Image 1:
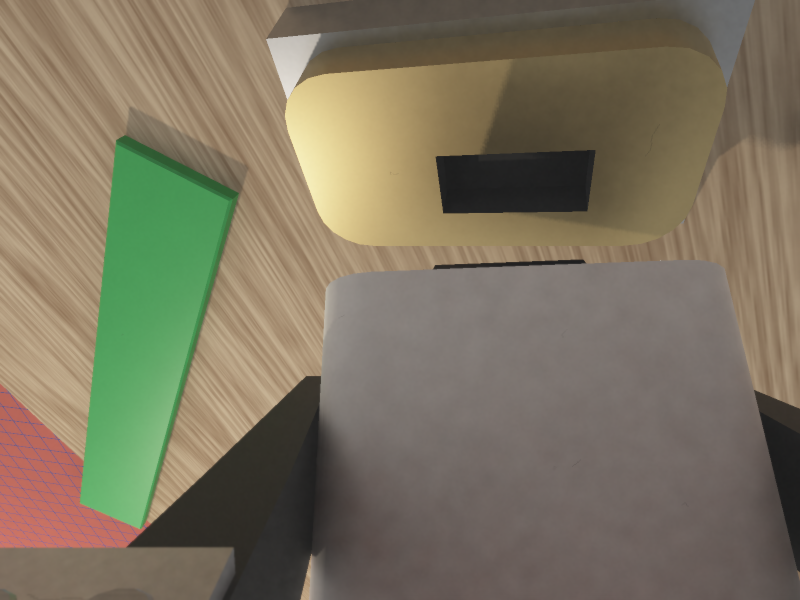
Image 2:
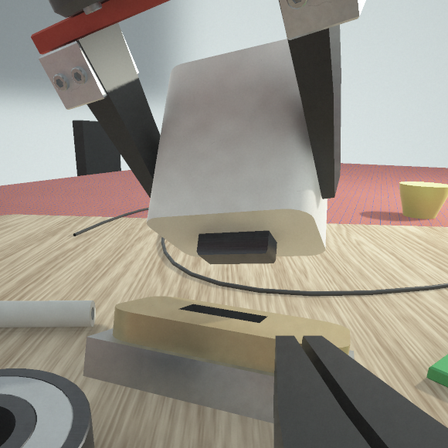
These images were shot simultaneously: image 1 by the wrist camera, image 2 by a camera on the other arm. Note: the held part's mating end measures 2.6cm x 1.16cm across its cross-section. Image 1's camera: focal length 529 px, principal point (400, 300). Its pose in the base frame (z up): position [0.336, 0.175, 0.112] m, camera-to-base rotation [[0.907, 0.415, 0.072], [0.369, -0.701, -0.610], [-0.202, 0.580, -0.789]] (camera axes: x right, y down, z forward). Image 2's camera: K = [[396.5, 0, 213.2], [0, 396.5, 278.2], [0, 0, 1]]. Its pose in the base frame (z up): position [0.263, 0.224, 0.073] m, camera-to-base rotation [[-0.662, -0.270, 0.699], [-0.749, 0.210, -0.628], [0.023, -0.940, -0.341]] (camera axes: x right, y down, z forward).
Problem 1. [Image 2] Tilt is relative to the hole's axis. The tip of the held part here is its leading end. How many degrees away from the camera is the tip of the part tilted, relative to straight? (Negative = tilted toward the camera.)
-20°
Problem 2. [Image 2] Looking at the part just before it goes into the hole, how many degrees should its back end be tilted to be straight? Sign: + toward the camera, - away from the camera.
+20°
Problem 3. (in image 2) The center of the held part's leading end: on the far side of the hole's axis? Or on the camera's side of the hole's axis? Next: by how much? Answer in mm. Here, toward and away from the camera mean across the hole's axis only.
4.9 mm to the far side
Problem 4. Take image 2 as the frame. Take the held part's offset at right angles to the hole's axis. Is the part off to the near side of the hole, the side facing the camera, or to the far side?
far
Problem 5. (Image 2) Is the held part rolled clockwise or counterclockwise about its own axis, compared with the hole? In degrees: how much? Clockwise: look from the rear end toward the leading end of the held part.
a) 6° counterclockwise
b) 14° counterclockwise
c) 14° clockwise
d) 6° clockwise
d
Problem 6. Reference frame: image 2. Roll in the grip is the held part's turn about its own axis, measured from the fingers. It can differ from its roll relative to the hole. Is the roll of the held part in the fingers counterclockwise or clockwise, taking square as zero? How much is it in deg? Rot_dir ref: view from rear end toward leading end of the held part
5° counterclockwise
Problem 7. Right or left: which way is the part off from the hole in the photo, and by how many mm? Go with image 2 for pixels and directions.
Right, 2.1 mm
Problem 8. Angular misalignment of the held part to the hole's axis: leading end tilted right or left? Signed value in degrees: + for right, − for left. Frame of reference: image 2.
1
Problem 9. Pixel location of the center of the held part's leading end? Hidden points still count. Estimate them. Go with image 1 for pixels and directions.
(505, 275)
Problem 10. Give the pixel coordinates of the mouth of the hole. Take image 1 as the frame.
(512, 184)
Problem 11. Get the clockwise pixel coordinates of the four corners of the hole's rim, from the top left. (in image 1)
(435, 156), (595, 149), (587, 211), (443, 213)
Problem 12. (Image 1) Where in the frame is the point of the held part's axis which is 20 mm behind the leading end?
(513, 386)
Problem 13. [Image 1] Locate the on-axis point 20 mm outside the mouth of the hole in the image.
(508, 259)
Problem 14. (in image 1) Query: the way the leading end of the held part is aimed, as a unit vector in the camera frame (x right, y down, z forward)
[0.00, -0.93, 0.36]
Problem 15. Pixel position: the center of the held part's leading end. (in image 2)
(235, 259)
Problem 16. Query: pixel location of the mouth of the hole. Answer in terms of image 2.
(223, 312)
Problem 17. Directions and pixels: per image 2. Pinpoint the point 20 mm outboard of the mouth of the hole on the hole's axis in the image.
(230, 255)
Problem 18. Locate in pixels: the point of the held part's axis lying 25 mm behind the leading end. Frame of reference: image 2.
(242, 195)
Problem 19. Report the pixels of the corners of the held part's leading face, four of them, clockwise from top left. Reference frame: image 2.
(198, 255), (265, 253), (273, 263), (210, 264)
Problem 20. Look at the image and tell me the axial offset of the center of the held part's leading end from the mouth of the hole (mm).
18.8
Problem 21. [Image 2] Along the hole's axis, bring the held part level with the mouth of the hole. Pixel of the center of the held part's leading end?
(229, 311)
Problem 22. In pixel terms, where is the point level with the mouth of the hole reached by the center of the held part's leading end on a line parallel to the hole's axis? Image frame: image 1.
(509, 205)
